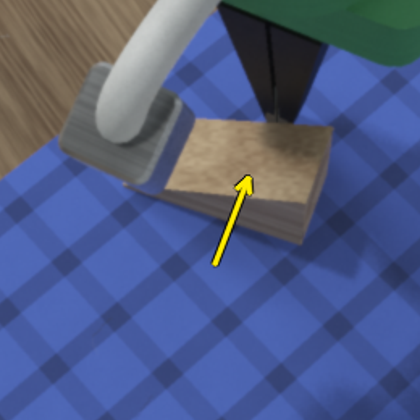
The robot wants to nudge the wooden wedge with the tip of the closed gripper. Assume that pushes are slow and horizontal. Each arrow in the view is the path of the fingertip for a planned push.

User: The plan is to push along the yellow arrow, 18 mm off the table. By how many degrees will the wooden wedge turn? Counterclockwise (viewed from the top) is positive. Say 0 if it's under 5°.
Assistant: 0
